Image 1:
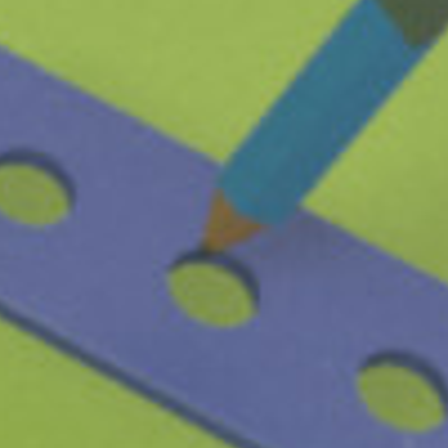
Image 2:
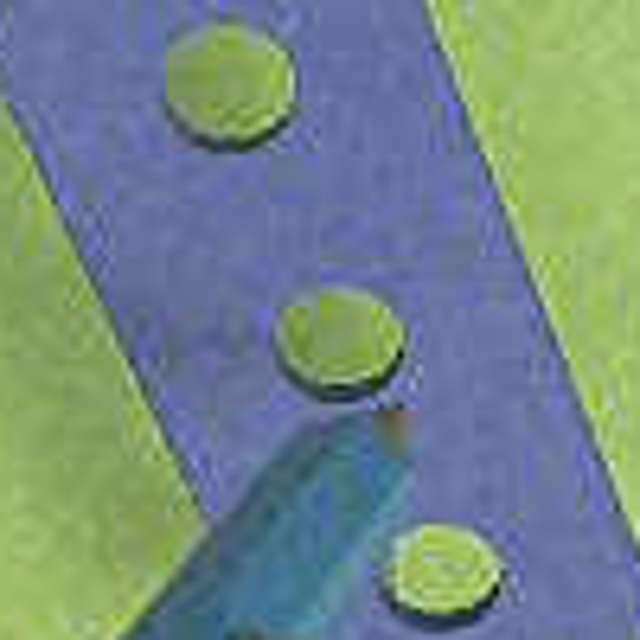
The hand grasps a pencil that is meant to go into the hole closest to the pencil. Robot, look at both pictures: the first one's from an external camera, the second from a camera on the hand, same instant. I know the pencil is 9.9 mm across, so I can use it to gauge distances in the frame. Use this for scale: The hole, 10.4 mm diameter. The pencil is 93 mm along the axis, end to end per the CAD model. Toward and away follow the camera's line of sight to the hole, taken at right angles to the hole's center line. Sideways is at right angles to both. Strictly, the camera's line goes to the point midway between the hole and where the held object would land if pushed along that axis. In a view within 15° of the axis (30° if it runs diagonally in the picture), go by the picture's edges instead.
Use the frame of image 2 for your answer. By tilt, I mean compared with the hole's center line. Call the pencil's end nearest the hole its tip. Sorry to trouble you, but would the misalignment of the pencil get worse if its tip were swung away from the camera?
Yes
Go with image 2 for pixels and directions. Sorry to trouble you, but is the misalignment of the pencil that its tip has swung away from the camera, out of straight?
Yes
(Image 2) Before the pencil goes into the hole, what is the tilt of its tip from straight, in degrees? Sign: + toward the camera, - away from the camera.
-4.5°
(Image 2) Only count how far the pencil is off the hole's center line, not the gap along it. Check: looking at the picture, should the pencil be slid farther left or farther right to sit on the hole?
Farther left
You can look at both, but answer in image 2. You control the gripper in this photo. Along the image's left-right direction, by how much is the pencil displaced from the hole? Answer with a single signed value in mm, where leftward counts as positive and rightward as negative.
-5.0 mm
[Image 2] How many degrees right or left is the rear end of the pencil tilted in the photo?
14.8° left.
